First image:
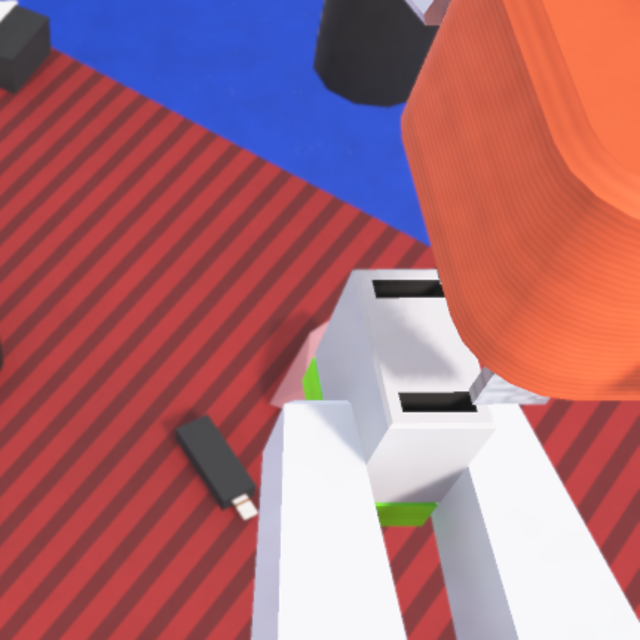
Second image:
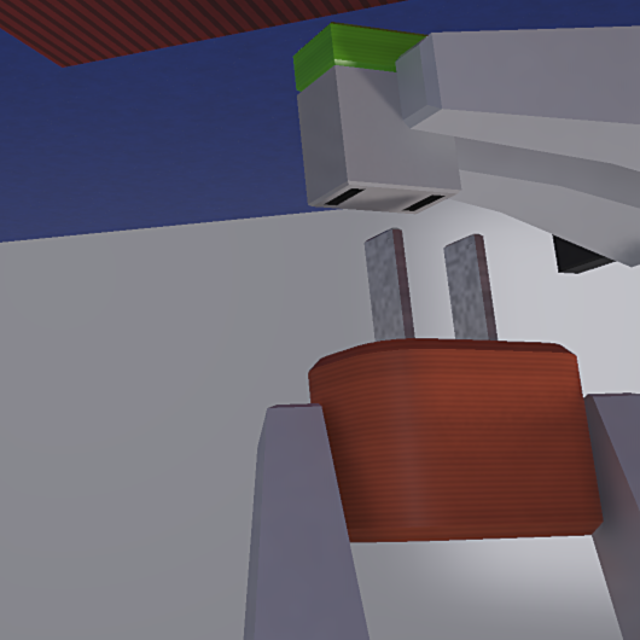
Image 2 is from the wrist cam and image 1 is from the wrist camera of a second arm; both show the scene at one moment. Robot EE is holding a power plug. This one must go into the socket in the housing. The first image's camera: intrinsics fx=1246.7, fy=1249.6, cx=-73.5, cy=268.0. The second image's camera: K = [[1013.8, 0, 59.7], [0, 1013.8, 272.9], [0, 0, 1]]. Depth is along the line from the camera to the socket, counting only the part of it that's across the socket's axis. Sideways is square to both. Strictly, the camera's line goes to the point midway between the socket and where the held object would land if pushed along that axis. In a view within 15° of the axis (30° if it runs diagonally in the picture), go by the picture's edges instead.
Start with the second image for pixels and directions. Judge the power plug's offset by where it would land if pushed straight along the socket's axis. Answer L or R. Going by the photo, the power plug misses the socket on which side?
R
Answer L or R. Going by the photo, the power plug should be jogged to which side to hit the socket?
L
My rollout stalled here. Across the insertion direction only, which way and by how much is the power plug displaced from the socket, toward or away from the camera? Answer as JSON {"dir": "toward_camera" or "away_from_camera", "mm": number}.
{"dir": "toward_camera", "mm": 0.8}
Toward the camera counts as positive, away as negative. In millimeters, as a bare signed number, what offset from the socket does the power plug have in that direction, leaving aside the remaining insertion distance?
0.8
